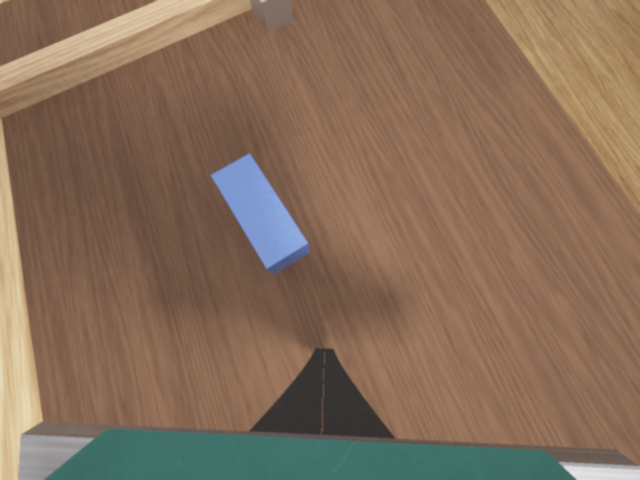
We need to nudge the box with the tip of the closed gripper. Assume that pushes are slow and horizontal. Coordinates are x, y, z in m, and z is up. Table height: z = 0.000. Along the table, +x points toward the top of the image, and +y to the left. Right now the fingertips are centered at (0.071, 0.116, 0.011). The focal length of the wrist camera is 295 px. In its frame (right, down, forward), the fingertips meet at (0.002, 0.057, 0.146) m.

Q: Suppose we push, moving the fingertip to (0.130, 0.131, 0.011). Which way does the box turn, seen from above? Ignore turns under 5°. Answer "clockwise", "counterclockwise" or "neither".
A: counterclockwise

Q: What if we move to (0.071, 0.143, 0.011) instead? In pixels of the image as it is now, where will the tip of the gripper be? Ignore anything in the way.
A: (270, 355)

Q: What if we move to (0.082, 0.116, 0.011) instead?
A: (324, 332)
